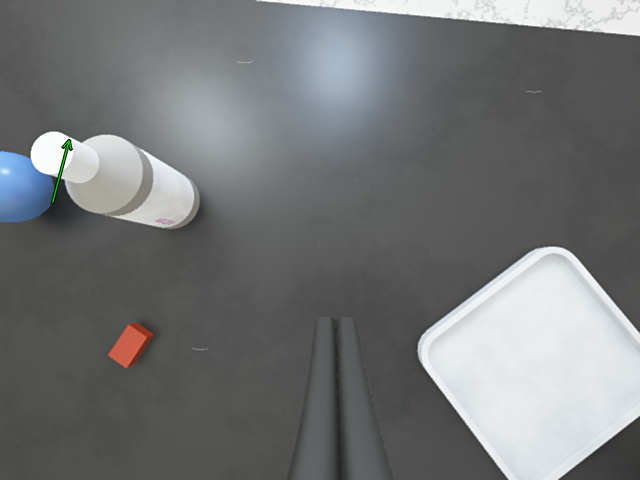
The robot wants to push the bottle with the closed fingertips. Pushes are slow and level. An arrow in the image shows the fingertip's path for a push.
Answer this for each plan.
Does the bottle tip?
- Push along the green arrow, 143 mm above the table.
Yes
